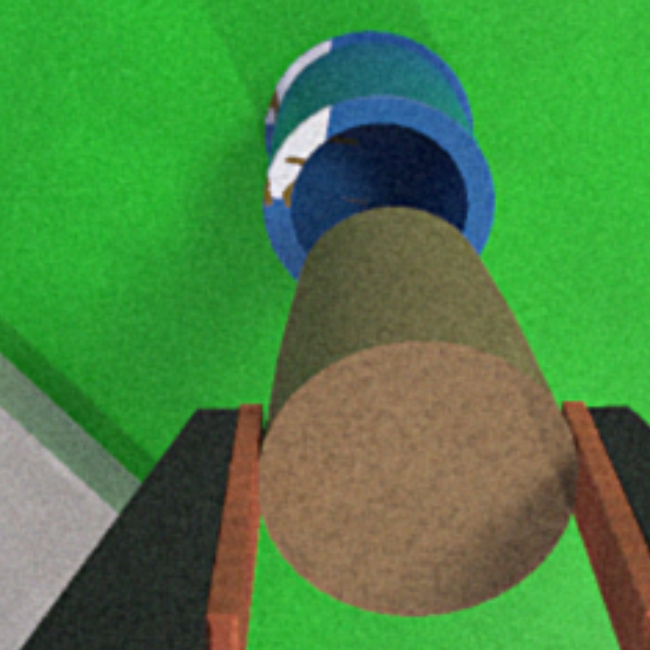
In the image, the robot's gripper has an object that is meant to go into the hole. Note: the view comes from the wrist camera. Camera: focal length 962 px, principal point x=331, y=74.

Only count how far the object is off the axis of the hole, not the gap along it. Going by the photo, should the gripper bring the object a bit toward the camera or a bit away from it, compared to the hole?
A bit away from the camera, 1.1 mm.

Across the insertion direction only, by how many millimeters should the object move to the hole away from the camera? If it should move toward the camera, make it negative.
+1.1 mm
